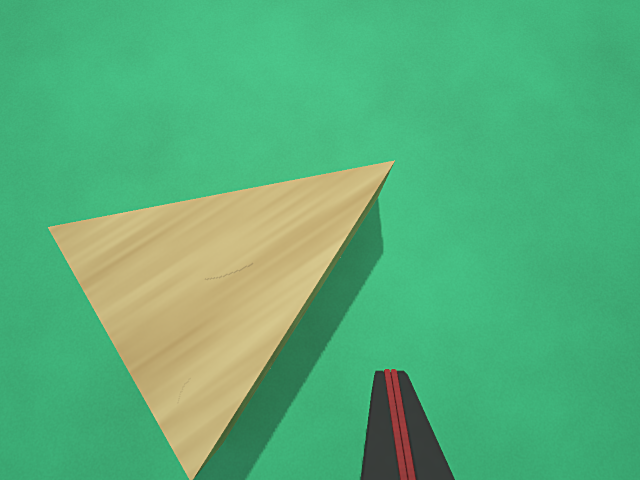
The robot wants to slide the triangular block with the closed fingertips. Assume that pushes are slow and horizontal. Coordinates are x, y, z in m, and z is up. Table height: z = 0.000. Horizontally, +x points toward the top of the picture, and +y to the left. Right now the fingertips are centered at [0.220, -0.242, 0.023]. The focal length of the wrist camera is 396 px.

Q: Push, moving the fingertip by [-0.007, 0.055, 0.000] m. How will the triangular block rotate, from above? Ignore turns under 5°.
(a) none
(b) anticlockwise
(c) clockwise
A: c
